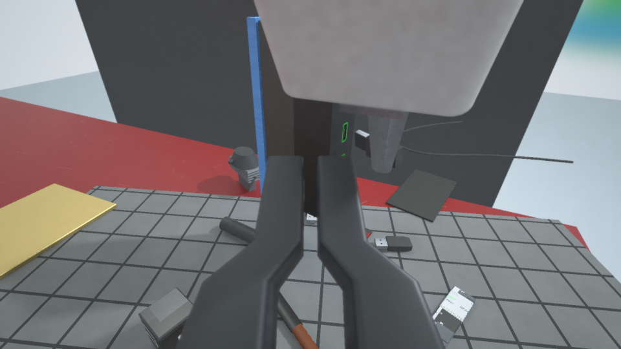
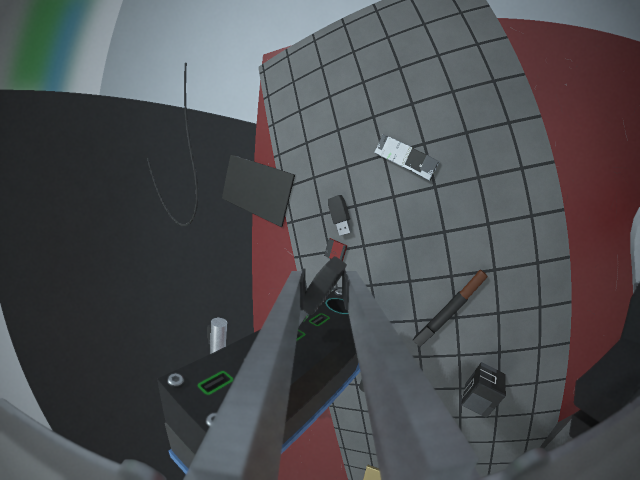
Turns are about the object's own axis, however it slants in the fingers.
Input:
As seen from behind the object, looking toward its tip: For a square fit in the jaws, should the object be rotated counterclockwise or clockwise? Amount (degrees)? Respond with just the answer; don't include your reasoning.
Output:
counterclockwise, 25 degrees

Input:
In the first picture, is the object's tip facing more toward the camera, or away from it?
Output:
away
